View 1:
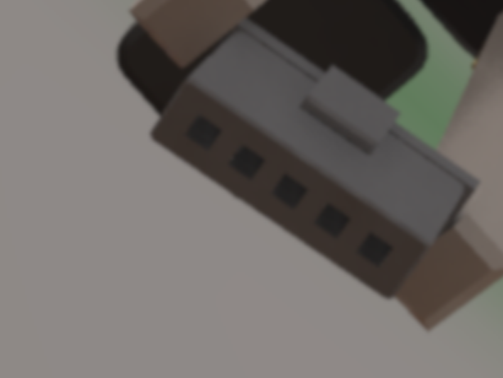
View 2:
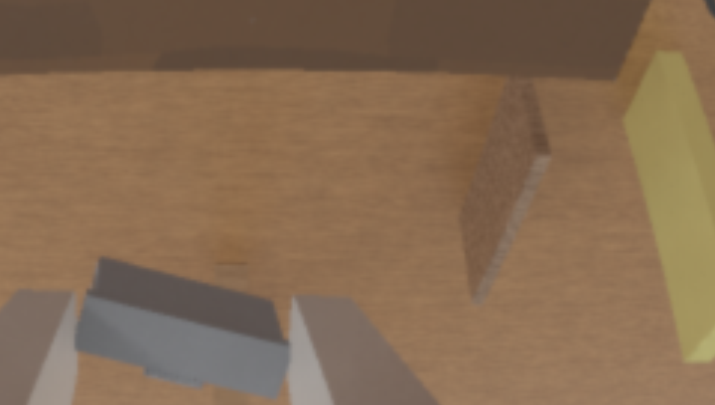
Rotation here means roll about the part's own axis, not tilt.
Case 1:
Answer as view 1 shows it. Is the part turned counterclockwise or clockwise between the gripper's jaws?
counterclockwise

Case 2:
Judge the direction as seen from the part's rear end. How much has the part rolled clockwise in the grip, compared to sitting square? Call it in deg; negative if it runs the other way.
15
